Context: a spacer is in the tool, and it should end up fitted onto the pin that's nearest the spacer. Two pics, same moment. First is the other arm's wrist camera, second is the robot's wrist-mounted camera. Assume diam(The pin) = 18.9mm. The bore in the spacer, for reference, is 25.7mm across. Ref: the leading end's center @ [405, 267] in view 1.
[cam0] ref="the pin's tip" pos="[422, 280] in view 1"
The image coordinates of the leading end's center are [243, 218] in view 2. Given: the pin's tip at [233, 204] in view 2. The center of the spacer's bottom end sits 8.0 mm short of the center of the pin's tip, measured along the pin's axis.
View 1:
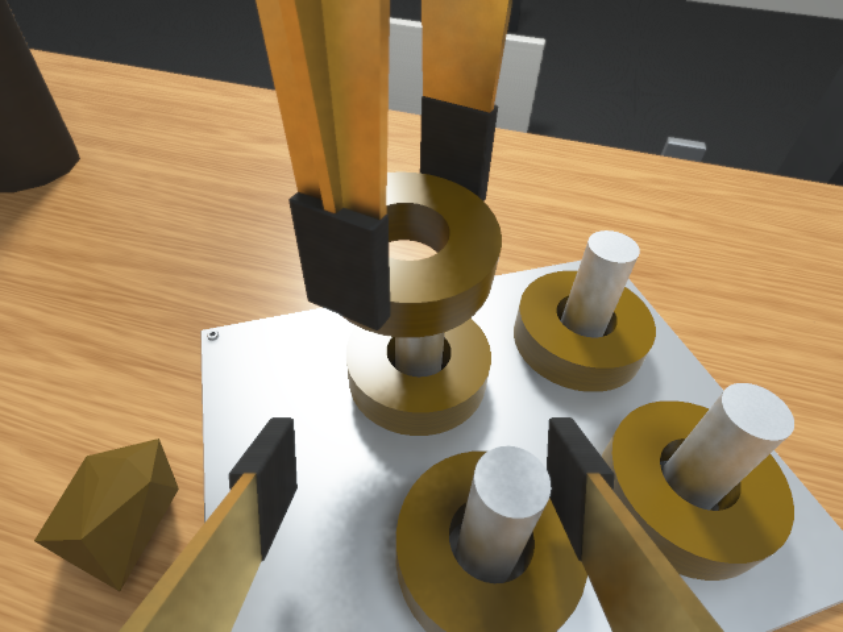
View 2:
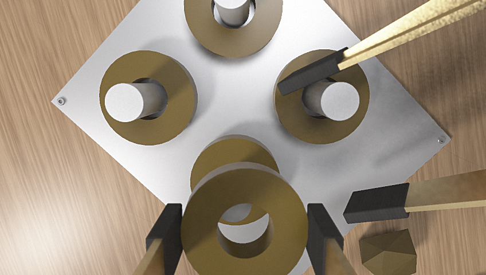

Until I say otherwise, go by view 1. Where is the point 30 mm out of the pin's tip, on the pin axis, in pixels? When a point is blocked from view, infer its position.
[426, 206]
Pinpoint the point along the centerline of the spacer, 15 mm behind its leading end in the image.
[407, 233]
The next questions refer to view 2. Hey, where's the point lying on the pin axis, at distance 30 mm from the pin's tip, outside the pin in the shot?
[230, 230]
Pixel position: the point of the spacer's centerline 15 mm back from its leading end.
[245, 230]
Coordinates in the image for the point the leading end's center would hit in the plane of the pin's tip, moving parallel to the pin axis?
[243, 212]
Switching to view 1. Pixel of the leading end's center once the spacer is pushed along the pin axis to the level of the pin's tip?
[405, 285]
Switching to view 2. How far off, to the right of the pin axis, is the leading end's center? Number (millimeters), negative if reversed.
+5.3
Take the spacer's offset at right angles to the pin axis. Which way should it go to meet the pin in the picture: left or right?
Left
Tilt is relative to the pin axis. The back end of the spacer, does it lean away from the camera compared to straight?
No
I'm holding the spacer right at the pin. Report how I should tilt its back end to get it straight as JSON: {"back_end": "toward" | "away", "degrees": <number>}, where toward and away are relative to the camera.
{"back_end": "away", "degrees": 4}
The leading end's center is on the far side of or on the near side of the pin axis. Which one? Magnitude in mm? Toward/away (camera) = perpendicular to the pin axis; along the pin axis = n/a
far side, 3.7 mm
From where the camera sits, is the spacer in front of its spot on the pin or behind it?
behind
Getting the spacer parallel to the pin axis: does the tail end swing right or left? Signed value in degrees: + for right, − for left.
-4
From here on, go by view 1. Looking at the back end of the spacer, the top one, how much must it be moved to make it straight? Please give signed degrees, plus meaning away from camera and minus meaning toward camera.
+5°
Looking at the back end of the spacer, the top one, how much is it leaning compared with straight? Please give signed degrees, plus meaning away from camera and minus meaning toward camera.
-5°
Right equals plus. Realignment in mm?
5.9 mm
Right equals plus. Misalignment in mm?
-5.9 mm
